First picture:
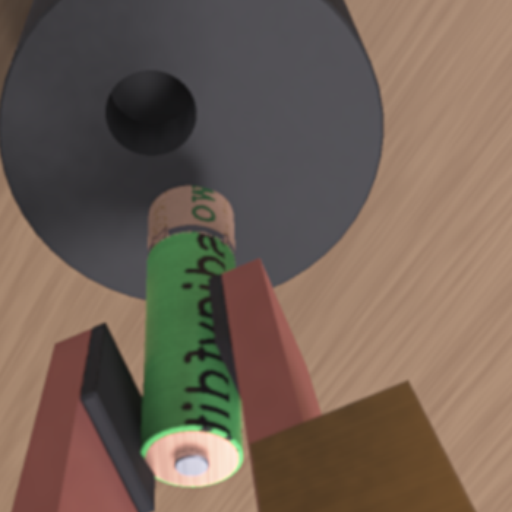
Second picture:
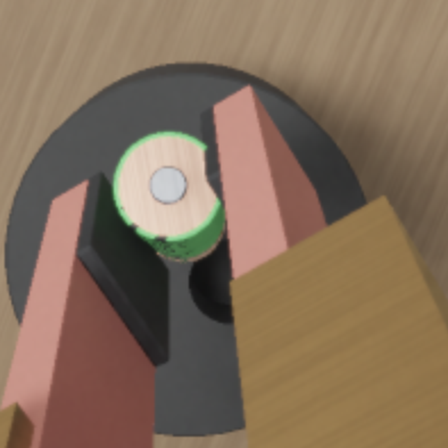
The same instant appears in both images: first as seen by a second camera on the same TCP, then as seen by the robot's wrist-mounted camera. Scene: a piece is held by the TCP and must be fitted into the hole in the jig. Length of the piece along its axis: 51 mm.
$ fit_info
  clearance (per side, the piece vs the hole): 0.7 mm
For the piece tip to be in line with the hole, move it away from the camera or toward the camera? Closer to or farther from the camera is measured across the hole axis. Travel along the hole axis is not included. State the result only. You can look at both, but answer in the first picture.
Toward
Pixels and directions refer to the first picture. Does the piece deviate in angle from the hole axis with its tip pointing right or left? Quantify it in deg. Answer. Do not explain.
0°
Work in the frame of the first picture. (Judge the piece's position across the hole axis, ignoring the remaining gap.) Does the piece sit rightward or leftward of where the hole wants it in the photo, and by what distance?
Rightward, 7 mm
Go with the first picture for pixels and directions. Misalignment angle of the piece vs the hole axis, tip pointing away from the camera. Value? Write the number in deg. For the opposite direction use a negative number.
-16
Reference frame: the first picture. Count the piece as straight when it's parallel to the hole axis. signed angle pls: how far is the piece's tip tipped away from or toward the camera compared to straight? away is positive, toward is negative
-16°
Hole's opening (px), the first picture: (151, 113)
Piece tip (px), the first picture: (191, 216)
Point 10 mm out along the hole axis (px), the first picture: (150, 137)
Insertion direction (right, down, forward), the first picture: [-0.02, -0.50, 0.86]
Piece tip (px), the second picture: (183, 220)
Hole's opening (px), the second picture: (232, 282)
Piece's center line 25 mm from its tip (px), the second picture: (177, 205)
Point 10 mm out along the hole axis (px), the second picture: (233, 295)
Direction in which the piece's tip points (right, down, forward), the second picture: [0.02, 0.18, 0.98]
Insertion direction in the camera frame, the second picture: [-0.01, -0.09, 1.00]
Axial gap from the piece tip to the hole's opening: 11 mm
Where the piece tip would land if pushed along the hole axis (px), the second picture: (184, 209)
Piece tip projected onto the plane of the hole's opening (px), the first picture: (190, 189)
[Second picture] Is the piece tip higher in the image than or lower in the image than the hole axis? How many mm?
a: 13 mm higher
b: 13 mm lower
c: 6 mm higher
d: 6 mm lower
a
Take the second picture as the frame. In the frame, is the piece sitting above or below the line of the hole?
Above
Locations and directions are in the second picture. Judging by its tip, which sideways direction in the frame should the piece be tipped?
Left
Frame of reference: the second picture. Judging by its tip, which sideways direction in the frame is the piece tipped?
Right
